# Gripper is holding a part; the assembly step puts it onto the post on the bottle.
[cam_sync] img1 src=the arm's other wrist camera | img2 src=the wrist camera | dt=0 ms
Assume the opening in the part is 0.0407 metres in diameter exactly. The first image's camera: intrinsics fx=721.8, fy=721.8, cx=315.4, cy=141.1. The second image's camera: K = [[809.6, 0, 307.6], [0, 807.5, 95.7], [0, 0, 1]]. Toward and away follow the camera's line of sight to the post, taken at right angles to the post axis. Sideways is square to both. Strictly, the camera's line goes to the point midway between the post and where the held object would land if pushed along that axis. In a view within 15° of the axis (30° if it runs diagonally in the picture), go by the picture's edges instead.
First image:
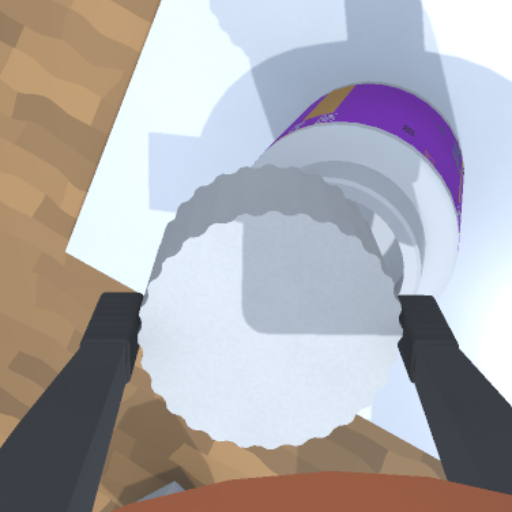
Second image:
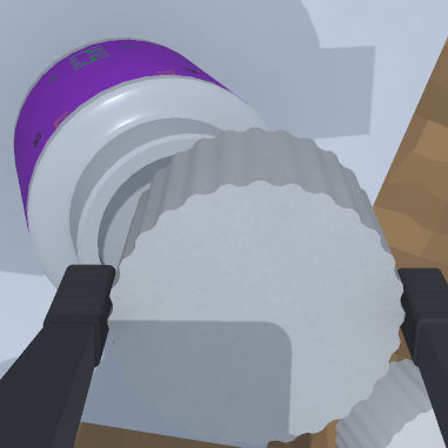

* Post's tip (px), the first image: [329, 264]
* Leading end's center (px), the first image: [268, 269]
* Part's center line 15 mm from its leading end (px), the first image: [270, 303]
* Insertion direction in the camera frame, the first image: [0.21, -0.27, 0.94]
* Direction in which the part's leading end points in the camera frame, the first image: [-0.09, -0.26, 0.96]
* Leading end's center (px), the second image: [254, 244]
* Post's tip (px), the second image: [184, 234]
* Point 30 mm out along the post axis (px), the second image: [231, 306]
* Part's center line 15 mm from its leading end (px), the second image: [256, 282]
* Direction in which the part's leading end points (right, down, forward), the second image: [-0.09, -0.26, 0.96]
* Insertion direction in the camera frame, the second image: [-0.38, -0.22, 0.90]
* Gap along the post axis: 7 mm
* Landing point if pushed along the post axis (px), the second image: [243, 230]
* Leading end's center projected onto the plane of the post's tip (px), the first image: [277, 255]
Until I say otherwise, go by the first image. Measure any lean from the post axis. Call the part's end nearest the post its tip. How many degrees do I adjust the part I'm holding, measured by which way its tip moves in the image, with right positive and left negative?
15°
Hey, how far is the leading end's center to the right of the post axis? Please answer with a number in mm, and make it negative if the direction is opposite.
-11
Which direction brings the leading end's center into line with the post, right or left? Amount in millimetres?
Right, 11 mm
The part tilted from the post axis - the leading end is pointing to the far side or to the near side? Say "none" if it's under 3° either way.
Far side
